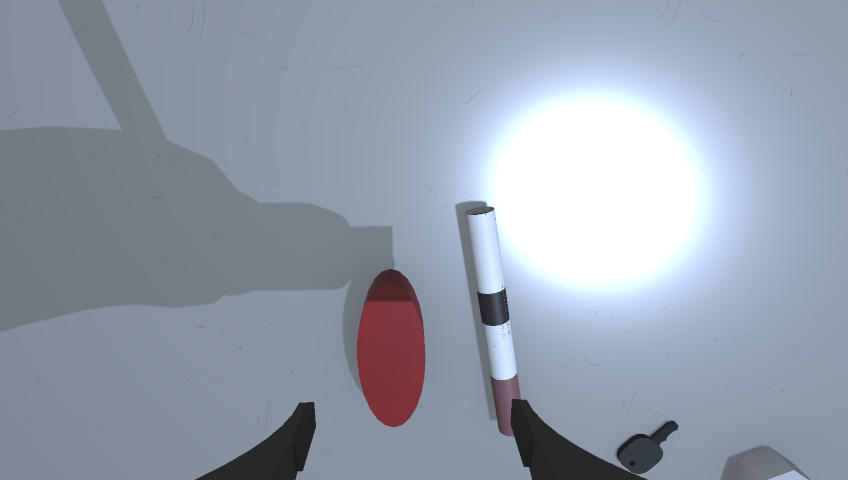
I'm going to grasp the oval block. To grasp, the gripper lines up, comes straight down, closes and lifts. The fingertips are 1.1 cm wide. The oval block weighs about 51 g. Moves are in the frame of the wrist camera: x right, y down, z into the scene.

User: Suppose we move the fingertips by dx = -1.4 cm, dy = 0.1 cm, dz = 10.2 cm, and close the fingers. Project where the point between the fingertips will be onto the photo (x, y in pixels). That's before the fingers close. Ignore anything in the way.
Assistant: [393, 346]

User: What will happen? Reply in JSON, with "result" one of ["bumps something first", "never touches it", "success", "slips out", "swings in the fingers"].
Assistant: {"result": "success"}

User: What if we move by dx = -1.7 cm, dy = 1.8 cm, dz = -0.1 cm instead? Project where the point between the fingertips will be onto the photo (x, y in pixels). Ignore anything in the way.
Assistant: [365, 465]

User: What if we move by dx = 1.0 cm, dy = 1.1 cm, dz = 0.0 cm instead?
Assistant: [442, 442]
